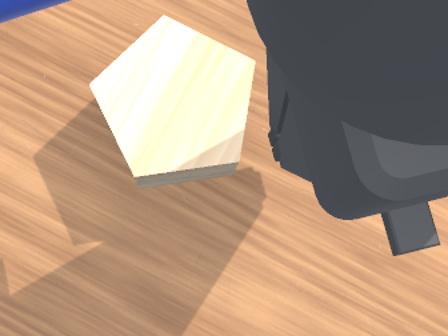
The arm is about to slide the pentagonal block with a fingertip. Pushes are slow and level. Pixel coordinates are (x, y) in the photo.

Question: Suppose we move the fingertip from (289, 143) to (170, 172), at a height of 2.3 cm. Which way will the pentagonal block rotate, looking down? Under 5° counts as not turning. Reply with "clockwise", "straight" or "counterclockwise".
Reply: clockwise
